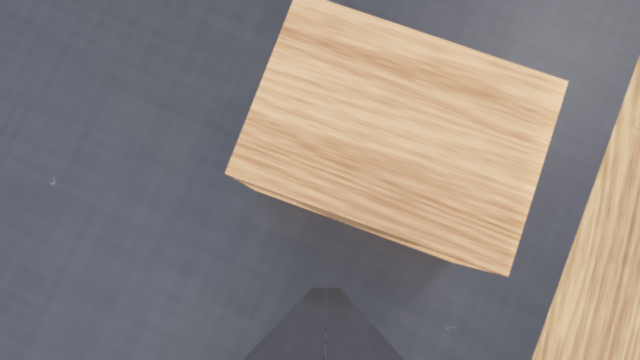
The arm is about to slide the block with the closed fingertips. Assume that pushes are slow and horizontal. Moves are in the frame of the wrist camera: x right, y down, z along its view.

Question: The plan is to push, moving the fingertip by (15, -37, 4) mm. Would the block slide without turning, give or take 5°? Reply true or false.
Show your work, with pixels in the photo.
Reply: The push goes from (326, 296) to (365, 193).
In the photo, it goes mostly up.
The center of mass is at (385, 145).
The push's line passes through the center of mass.
Pushing up, through the center of mass, slides it with almost no turn.
Answer: true

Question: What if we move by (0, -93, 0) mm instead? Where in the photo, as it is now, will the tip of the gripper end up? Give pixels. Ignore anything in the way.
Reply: (326, 37)
